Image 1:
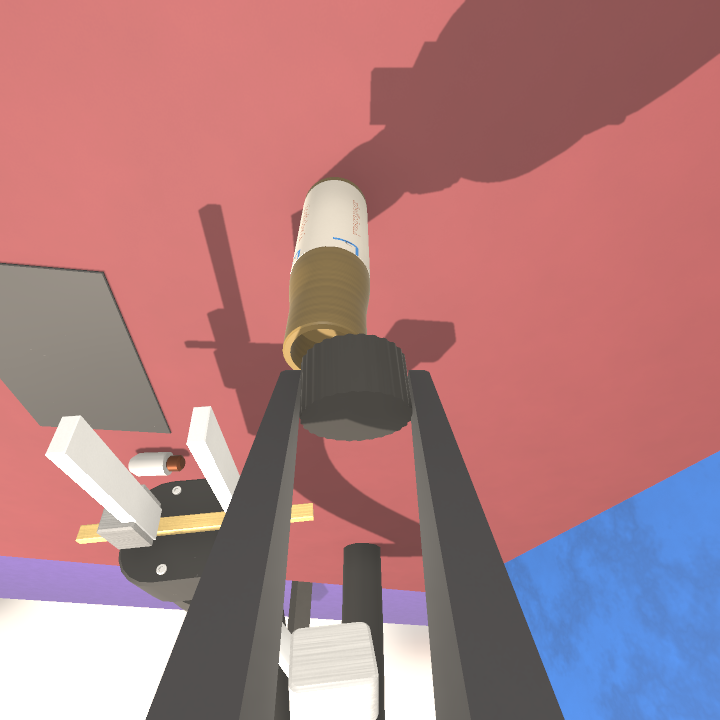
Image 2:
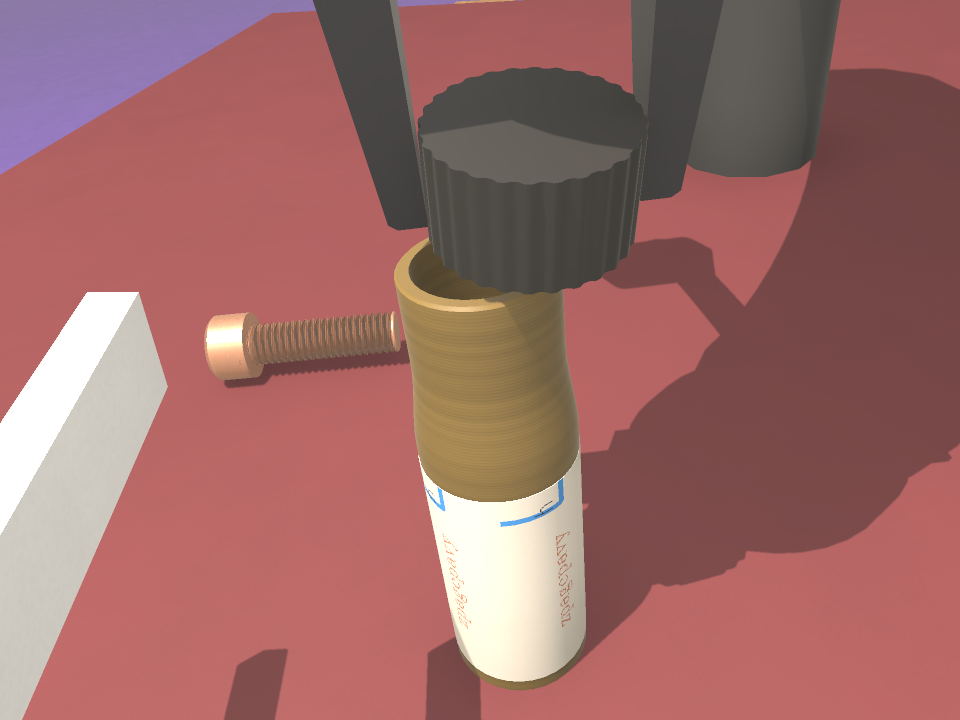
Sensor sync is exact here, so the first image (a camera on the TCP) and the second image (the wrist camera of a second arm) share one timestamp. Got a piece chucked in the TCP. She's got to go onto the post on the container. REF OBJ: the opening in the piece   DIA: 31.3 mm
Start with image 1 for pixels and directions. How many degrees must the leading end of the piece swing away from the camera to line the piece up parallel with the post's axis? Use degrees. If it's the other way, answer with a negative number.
9
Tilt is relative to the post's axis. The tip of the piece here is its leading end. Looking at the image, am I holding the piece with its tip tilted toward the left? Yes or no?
Yes
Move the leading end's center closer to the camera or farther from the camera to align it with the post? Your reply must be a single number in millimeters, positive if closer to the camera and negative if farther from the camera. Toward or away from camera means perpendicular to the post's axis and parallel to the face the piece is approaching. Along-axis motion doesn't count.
-0.9
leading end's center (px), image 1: [353, 365]
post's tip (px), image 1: [325, 354]
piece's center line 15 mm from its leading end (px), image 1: [355, 405]
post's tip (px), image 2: [477, 262]
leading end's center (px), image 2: [531, 226]
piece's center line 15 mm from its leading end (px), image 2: [531, 148]
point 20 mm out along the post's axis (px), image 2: [463, 152]
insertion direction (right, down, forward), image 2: [0.10, 0.79, 0.60]
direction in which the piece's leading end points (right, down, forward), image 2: [0.04, 0.69, 0.72]
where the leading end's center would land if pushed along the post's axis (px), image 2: [533, 254]
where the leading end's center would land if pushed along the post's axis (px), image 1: [353, 354]
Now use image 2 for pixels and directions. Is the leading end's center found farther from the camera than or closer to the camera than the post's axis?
farther
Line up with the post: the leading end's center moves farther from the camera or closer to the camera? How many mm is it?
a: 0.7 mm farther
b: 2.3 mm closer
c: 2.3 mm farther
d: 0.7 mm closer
d
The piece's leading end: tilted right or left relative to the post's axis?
left
